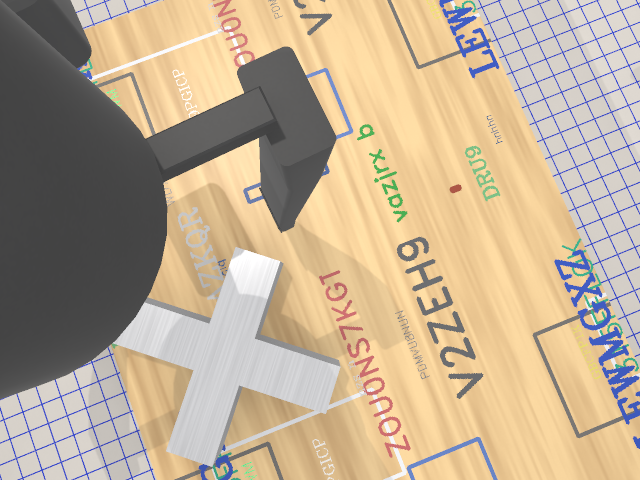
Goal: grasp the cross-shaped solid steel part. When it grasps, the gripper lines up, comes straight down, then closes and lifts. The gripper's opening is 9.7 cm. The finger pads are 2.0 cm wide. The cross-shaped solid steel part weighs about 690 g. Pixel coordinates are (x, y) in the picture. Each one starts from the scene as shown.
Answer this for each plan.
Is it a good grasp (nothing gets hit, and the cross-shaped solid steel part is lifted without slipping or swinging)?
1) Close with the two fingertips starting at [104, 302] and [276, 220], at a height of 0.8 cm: No
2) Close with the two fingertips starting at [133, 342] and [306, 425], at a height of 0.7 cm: No
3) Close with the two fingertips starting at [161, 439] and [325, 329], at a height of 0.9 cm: Yes
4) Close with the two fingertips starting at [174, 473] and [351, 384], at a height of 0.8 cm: No
